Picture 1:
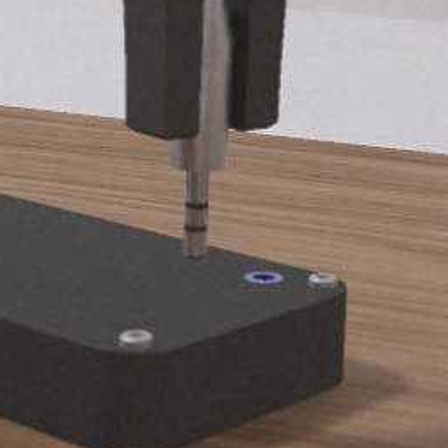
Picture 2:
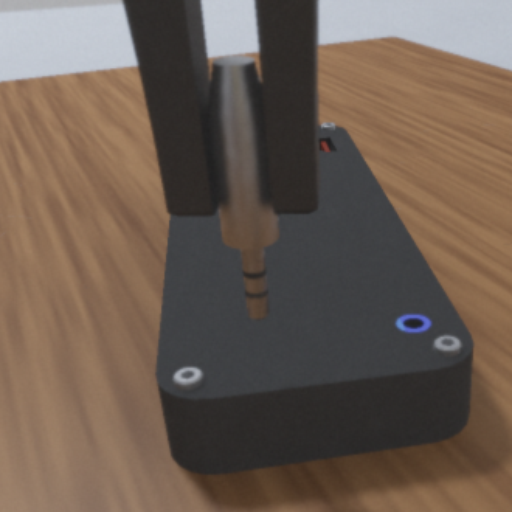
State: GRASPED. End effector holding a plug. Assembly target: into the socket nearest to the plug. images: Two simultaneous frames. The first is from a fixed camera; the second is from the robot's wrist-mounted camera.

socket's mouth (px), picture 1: (263, 277)
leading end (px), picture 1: (194, 256)
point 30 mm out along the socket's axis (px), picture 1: (269, 100)
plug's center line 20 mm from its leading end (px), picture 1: (200, 125)
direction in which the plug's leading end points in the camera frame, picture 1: [-0.05, 0.98, 0.19]
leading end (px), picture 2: (259, 316)
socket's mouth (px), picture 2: (413, 323)
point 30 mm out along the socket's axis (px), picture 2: (415, 167)
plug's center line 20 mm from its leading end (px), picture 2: (247, 199)
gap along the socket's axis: 10.7 mm
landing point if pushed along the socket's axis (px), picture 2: (264, 371)
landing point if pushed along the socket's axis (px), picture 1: (192, 325)
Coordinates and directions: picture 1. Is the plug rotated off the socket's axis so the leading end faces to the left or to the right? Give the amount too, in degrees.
1° left
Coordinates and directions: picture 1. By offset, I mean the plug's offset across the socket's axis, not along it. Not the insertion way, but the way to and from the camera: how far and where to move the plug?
27.4 mm farther from the camera
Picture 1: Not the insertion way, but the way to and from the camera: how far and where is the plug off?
27.4 mm too close to the camera
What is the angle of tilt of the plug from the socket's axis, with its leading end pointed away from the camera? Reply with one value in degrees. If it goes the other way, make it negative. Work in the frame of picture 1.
1
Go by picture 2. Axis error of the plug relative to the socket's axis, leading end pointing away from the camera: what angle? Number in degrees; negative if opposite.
1
